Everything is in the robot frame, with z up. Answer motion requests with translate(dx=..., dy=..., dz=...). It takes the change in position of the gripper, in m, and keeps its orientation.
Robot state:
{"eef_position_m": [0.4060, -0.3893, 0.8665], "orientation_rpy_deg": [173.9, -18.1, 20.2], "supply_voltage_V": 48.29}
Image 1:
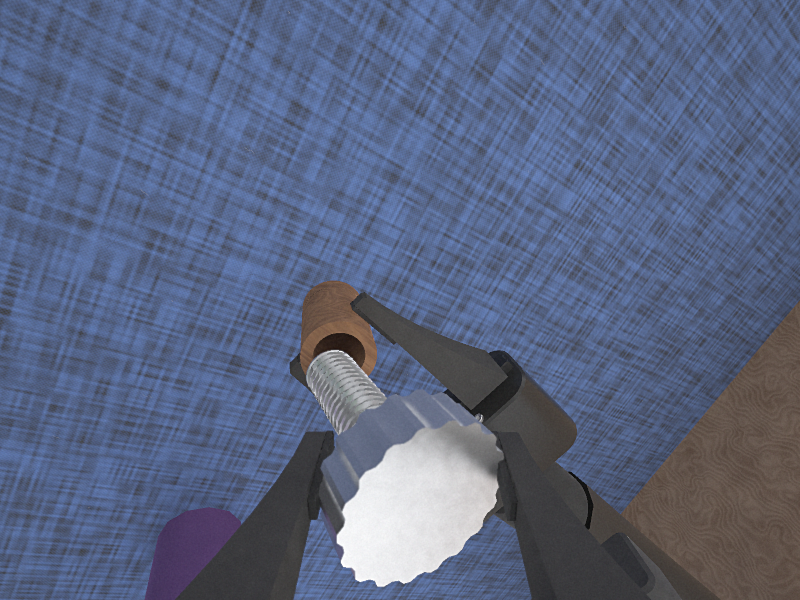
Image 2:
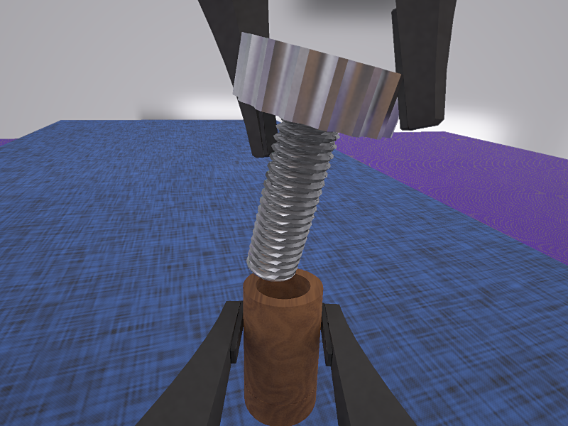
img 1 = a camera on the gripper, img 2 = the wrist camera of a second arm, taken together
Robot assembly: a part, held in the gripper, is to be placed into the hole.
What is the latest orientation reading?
[173.9, -18.1, 20.2]
